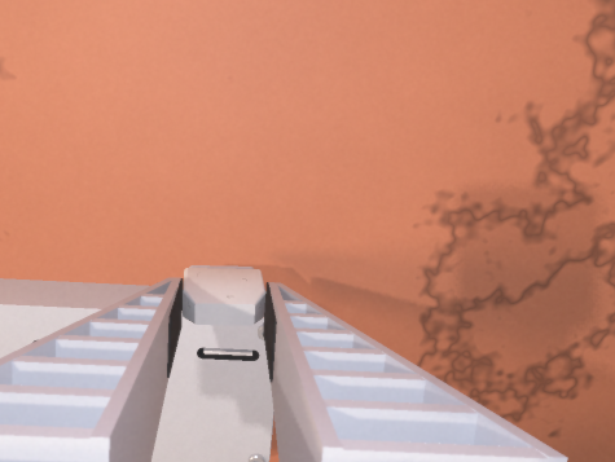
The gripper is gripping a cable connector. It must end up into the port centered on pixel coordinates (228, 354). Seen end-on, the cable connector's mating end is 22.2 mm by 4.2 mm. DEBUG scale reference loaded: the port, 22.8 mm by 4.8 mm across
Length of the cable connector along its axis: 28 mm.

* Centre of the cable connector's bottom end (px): (221, 271)
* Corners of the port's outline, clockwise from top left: (197, 347), (259, 350), (258, 361), (196, 358)
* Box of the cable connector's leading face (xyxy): [188, 264, 255, 277]
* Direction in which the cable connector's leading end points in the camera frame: [-0.06, -0.37, 0.93]
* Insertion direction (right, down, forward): [0.00, -0.34, 0.94]
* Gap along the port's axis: 7.6 mm
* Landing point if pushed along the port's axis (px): (222, 261)
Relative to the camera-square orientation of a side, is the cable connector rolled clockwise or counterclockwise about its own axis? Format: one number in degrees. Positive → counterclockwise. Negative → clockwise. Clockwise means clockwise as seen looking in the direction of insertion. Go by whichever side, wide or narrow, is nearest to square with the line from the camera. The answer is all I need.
-6
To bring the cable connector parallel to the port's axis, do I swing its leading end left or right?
Right
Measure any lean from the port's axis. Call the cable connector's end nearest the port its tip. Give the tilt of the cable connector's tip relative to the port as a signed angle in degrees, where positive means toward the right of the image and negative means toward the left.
-4°
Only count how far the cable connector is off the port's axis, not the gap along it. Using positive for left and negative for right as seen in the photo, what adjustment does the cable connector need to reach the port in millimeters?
-3.5 mm
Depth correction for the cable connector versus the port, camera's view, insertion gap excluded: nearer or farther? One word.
farther
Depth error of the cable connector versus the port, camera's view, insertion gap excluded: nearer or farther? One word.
nearer
